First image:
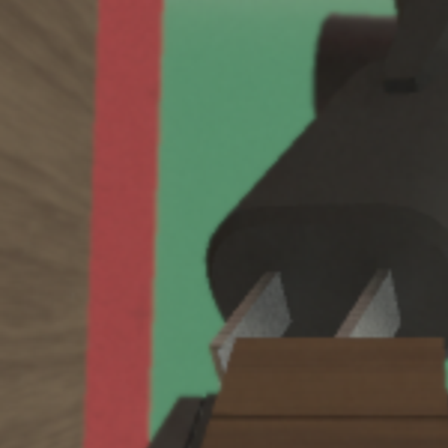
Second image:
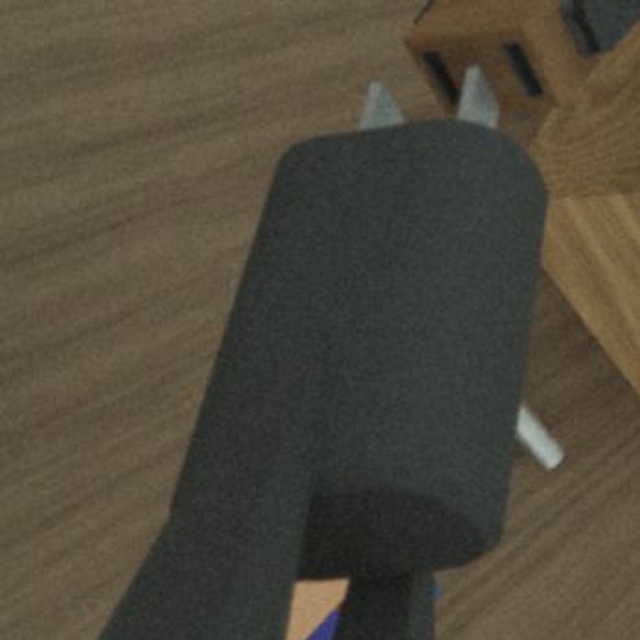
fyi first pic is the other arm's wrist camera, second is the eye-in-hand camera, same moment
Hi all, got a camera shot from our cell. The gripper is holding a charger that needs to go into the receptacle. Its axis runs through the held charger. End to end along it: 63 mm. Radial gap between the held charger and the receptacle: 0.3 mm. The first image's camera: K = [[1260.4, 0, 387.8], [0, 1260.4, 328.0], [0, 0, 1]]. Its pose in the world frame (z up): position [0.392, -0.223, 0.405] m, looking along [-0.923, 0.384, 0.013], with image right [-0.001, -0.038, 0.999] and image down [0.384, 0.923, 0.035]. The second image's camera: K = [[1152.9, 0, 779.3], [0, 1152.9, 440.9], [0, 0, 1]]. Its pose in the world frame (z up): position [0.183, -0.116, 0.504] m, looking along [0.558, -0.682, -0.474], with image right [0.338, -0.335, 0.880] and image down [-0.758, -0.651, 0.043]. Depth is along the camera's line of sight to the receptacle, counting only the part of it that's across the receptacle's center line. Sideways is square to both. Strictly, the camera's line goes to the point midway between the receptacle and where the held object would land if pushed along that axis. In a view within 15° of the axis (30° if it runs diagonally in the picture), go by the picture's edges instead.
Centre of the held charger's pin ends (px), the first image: [279, 376]
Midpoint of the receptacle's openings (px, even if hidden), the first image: [340, 390]
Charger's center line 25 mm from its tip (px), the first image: [362, 252]
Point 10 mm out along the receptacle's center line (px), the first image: [344, 348]
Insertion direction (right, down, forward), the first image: [-0.01, 0.38, -0.92]
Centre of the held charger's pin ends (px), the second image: [436, 92]
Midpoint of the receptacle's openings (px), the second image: [482, 74]
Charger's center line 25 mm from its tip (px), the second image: [402, 243]
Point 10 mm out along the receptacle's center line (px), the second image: [442, 123]
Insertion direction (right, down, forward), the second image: [0.33, -0.76, 0.56]
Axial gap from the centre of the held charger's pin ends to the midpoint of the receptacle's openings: 2.6 mm
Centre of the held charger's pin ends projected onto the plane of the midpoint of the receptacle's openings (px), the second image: [446, 80]
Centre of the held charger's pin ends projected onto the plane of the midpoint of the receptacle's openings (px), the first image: [277, 387]
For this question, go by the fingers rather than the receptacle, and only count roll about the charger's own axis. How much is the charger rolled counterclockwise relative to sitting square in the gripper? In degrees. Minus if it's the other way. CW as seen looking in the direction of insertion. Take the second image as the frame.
0
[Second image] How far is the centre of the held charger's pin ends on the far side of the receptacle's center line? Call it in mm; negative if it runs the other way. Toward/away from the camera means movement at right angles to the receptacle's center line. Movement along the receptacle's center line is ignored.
5.3
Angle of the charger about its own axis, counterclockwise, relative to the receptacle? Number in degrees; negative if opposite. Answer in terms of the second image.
-9
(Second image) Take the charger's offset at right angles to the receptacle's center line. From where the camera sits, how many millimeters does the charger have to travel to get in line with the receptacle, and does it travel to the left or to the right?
2.8 mm, to the right
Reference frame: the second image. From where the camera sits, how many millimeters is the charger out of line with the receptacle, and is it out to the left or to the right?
2.8 mm, to the left
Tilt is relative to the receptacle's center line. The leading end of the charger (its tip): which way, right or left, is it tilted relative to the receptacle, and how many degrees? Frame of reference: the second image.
Left, 18°
